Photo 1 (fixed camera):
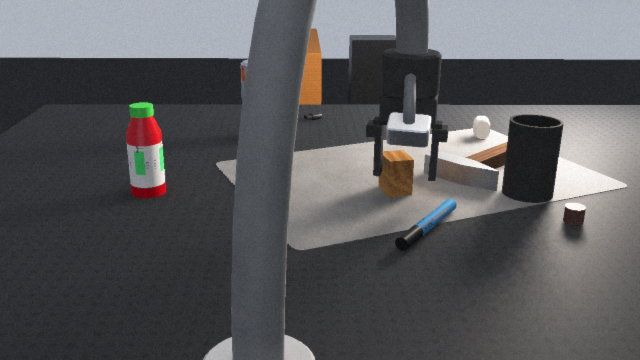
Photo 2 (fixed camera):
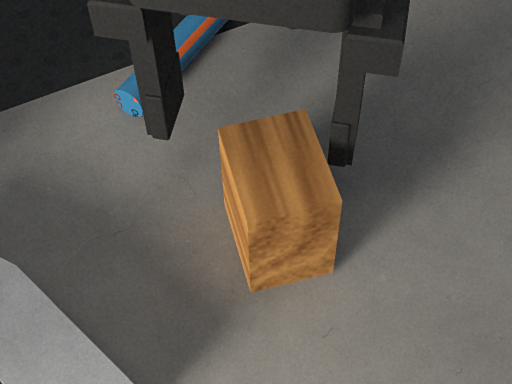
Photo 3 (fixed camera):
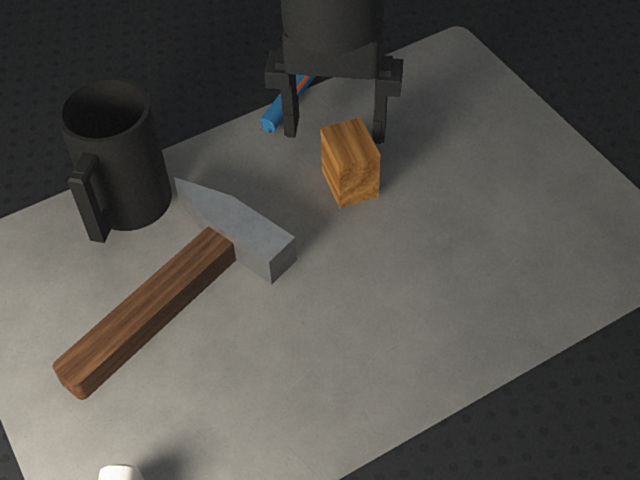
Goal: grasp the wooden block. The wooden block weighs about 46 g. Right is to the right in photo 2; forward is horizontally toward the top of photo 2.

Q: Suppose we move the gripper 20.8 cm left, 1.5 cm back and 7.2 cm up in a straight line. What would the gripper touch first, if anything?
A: The wooden block
